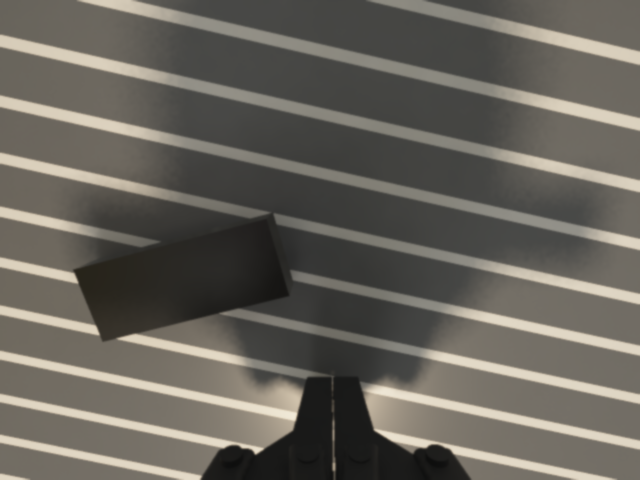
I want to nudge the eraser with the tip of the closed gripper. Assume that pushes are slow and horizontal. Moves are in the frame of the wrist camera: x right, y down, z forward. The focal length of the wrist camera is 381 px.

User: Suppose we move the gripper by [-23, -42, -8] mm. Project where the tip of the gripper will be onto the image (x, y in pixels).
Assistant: [247, 268]

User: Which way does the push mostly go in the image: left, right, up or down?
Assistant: up

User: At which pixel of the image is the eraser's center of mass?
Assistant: [189, 276]

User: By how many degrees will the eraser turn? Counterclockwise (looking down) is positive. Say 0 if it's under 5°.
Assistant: 37

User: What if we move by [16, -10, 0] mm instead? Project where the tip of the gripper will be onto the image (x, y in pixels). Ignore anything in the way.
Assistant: [390, 376]

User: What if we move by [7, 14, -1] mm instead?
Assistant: [356, 466]
